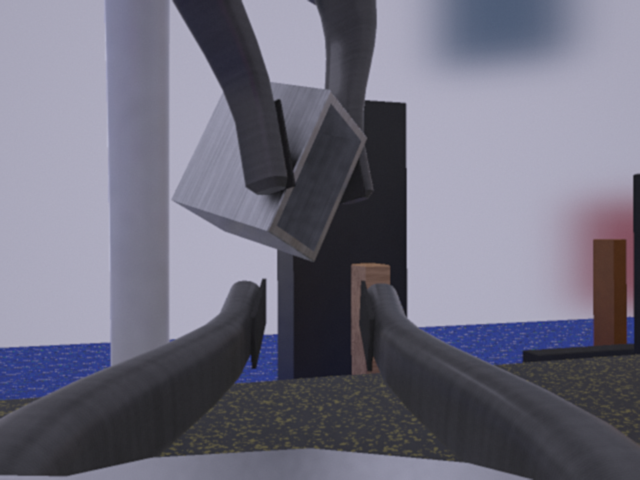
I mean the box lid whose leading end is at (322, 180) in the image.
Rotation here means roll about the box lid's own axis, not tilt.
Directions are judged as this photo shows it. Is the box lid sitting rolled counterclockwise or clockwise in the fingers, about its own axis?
clockwise
